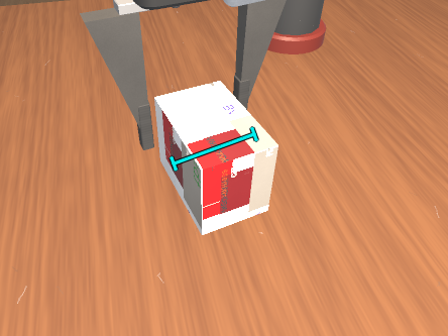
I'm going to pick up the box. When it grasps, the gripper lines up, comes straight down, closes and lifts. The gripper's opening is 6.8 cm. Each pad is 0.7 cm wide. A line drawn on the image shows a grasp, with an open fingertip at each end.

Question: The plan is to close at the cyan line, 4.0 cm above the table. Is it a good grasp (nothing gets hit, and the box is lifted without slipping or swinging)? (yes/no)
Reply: yes
